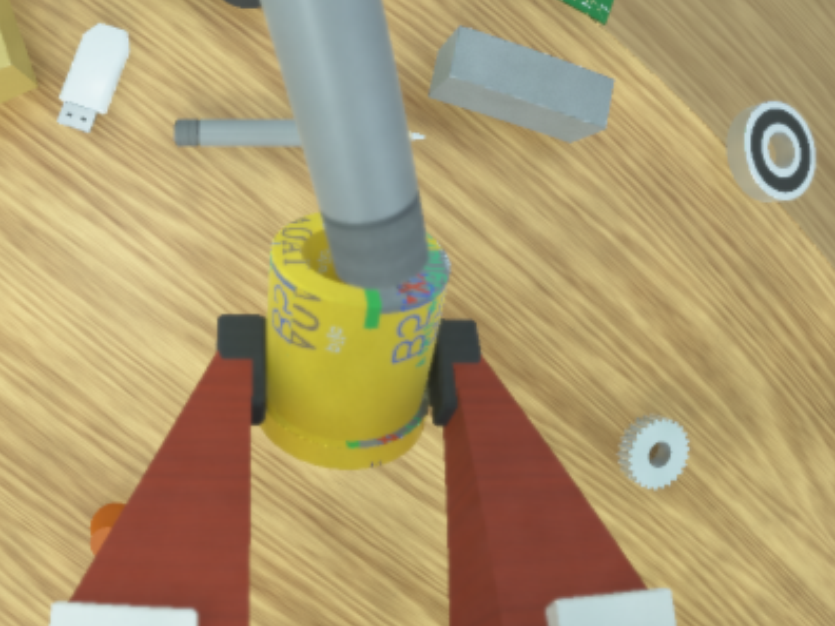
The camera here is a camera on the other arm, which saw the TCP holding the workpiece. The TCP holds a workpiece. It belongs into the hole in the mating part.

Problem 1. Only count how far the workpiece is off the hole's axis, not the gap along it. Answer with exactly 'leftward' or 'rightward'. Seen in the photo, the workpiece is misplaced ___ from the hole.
rightward

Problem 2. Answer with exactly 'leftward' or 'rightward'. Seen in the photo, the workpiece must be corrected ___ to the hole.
leftward

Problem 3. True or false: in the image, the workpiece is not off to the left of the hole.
True

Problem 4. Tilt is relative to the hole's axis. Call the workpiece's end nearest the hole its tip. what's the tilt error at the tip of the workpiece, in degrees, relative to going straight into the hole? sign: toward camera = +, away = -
-8°

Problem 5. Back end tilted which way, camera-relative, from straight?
Toward the camera.

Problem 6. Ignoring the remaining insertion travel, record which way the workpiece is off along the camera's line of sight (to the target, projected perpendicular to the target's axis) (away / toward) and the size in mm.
Toward, 24 mm

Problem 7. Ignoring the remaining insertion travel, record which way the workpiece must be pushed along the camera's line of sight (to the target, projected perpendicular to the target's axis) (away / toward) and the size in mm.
Away, 24 mm

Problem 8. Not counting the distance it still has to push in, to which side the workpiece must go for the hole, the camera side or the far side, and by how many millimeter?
To the far side, 24 mm.

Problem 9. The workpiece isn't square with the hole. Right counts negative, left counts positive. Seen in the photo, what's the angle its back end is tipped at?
16°

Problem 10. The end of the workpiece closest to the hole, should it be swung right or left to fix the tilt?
It should be swung left.

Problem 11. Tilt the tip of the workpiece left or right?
Left
